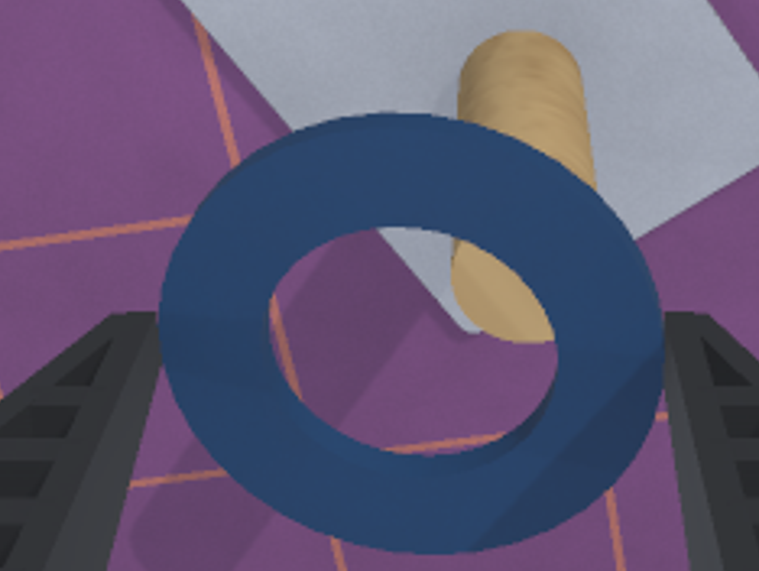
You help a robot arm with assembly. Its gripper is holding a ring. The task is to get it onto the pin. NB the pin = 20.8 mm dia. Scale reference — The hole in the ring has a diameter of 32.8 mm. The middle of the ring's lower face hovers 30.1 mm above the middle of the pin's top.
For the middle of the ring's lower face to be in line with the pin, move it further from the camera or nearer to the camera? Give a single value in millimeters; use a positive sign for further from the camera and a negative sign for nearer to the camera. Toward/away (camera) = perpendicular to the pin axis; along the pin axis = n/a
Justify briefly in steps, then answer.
Leading end at (413, 337), pin at (529, 277)
Gap along the axis ≈ 30.1 mm
Pushed straight on, it lands at (423, 208)
Its miss has a component of 67.5 px nearer to the camera
Scale that way ≈ 6.65 px/mm
Offset = 67.5 / 6.65 = 10.2 mm
So: 10.2
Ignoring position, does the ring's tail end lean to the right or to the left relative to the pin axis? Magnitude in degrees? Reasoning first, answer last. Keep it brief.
Leading end at (413, 337)
10 mm back along its center line: (400, 389)
If it were straight, that would be at (409, 389)
The difference has a component of 9.4 px to the left
At about 9.44 px/mm, that's 9.4 / 9.44 = 1.0 mm
Its tail end leans asin(1.0 / 10) = 6° that way, so its leading end points to the right
So: 6° left
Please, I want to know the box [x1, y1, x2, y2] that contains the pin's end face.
[451, 208, 607, 342]
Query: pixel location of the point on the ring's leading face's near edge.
(410, 111)
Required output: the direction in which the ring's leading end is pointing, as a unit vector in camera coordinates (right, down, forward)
[0.10, -0.47, 0.88]
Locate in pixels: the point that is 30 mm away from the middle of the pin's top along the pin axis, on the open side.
(536, 412)
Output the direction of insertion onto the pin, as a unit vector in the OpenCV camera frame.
[0.00, -0.47, 0.88]
